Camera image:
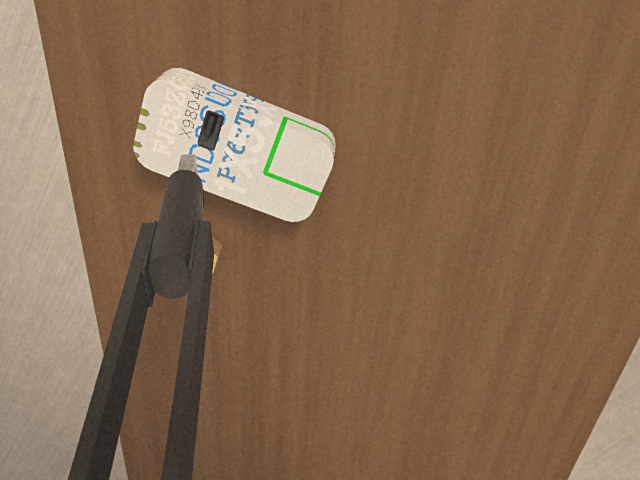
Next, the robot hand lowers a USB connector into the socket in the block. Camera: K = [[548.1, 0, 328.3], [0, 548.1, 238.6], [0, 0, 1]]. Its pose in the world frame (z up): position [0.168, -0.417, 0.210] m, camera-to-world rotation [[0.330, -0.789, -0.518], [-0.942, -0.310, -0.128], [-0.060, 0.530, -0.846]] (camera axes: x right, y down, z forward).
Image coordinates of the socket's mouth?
[210, 130]
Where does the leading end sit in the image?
[190, 171]
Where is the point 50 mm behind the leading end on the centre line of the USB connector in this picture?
[171, 272]
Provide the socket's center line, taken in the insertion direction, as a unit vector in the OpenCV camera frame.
[0.06, -0.53, 0.85]
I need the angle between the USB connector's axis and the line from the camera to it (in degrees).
30 degrees
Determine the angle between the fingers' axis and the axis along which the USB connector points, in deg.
0 degrees
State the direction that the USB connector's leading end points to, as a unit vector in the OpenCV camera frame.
[-0.11, -0.60, 0.80]
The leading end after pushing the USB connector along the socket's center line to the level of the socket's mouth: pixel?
[205, 148]
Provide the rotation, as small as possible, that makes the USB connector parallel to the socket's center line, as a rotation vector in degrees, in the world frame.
[-10, 1, 0]
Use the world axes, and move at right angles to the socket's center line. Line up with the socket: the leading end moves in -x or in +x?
+x
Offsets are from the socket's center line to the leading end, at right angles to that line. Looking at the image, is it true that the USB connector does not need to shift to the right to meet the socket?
No
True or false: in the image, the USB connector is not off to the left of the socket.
False
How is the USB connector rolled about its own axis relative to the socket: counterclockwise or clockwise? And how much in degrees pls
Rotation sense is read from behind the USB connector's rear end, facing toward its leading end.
counterclockwise, 20 degrees
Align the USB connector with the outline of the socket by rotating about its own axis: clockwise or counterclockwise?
clockwise
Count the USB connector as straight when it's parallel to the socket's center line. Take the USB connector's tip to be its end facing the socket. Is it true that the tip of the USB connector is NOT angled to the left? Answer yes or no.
no
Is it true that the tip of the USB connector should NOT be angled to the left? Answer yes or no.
yes
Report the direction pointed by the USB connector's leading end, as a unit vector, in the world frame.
[0.02, 0.18, -0.98]
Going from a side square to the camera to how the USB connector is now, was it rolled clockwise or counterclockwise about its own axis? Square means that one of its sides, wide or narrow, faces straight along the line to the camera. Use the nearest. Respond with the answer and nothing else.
counterclockwise
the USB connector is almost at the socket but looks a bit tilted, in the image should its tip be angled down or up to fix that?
its tip should be angled down.
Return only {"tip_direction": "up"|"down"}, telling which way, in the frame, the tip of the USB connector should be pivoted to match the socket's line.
{"tip_direction": "down"}
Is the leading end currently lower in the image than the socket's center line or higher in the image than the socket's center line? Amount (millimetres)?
lower, 6.4 mm
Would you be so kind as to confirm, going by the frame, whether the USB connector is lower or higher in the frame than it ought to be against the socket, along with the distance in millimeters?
Lower, 6.4 mm
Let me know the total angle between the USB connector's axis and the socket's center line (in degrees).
11 degrees
